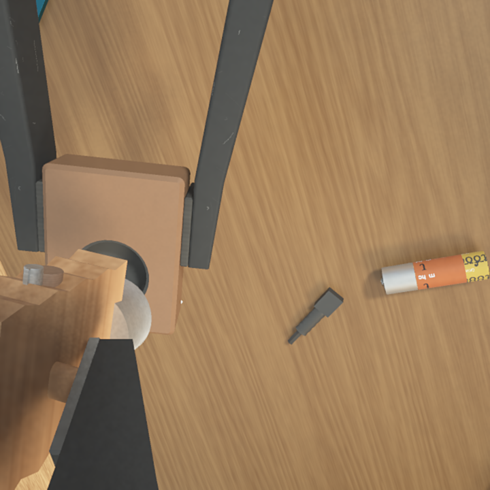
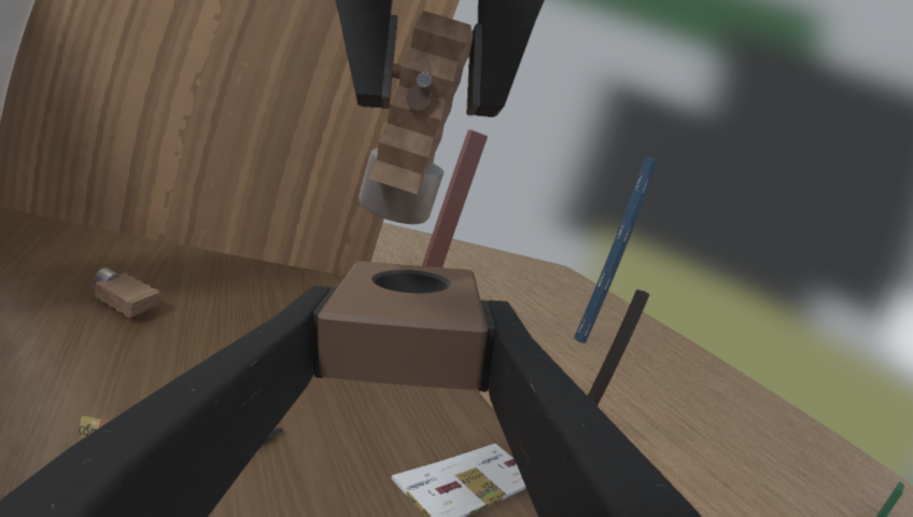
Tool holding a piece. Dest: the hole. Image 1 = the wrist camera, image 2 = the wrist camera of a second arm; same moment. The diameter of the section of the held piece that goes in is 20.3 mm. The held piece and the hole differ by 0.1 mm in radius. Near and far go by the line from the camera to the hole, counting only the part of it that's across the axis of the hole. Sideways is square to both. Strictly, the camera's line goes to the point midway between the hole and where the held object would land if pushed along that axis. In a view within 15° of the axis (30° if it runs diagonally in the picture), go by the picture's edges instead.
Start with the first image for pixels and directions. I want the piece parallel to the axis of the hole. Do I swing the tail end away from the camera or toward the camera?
Away

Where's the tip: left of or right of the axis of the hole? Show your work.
Tip at [115, 313], hole at [110, 276]
Gap along the axis ≈ 19.6 mm
Pushed straight in, it lands at [132, 281]
Its miss has a component of 21.5 px right
Scale that way ≈ 3.51 px/mm
Offset = 21.5 / 3.51 = 6.1 mm
=> Right

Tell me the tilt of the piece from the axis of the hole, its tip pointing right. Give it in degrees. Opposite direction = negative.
+16
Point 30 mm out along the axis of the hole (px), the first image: [77, 328]
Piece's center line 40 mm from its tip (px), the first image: [11, 380]
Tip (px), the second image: [393, 209]
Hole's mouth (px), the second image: [411, 280]
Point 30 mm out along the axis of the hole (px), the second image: [419, 173]
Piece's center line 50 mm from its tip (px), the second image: [449, 31]
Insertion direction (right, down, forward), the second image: [-0.09, 0.97, 0.24]
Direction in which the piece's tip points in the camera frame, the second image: [-0.31, 0.88, 0.37]
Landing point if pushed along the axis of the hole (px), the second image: [389, 277]

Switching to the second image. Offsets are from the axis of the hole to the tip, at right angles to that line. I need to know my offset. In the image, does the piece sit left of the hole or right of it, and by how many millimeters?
Left of it, 6.2 mm

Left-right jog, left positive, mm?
-6.2 mm

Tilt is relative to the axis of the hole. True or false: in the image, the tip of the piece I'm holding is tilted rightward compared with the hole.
False

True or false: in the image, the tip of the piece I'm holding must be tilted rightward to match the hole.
True
